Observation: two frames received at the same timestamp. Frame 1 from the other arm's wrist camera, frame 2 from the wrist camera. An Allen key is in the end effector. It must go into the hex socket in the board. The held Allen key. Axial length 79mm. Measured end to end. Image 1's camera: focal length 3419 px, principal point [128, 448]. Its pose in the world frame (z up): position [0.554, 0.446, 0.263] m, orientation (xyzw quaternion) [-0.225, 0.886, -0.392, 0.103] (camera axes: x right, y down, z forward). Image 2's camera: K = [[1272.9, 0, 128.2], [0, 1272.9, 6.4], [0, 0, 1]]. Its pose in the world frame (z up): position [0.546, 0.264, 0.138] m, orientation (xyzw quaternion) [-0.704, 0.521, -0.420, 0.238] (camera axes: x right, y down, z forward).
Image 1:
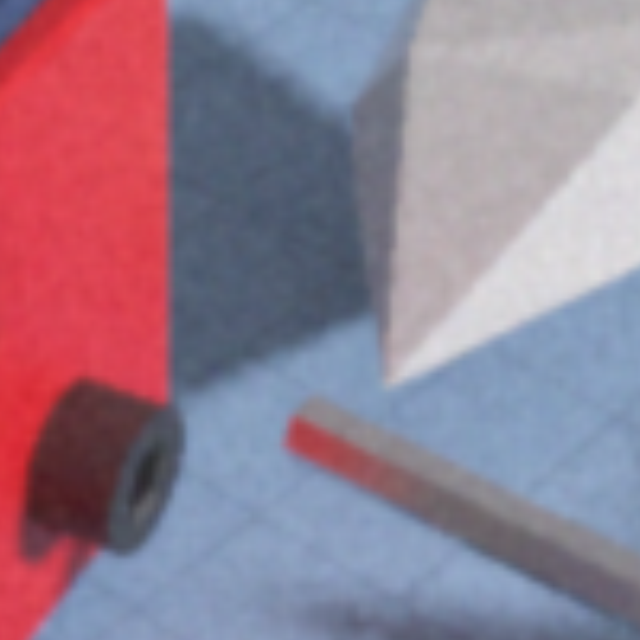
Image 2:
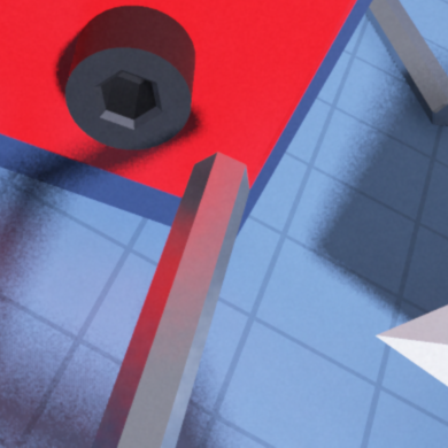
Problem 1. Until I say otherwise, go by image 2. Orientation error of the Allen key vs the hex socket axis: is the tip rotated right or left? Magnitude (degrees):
9 degrees right
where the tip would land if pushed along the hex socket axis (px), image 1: [206, 392]
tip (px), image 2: [222, 174]
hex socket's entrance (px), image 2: [127, 100]
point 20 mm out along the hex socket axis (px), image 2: [107, 216]
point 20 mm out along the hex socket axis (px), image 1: [346, 554]
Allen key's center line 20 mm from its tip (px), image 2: [182, 296]
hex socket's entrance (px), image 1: [148, 481]
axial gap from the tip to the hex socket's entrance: 10 mm
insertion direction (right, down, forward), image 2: [0.10, -0.53, 0.84]
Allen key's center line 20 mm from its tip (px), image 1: [483, 516]
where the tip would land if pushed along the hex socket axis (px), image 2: [226, 120]
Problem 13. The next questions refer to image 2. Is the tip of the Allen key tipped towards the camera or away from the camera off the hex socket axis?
away
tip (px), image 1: [300, 425]
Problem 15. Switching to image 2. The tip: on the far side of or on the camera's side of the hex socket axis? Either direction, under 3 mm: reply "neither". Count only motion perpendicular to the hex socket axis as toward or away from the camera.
neither
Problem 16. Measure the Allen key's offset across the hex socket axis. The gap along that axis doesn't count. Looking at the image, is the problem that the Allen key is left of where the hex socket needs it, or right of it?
It's right of it.
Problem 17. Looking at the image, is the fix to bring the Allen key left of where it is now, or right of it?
The fix is to bring it left.
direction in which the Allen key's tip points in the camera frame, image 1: [-0.79, -0.41, 0.46]
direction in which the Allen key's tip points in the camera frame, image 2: [0.25, -0.47, 0.85]
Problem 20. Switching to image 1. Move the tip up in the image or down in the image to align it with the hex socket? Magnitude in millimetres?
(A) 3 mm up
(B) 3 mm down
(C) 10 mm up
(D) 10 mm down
D
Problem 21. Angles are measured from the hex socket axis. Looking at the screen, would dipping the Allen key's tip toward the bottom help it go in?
Yes
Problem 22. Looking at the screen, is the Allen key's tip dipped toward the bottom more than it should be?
No
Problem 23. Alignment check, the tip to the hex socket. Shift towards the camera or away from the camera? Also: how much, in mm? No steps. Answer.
7 mm towards
